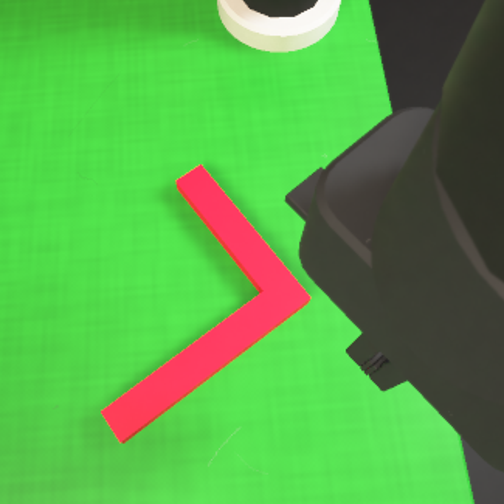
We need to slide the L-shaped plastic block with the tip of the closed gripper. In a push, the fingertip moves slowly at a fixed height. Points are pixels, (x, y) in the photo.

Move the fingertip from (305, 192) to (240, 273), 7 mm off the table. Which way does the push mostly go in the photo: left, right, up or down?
down

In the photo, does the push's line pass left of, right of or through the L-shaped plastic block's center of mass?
Through it

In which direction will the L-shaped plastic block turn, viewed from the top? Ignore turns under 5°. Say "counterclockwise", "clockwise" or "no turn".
no turn
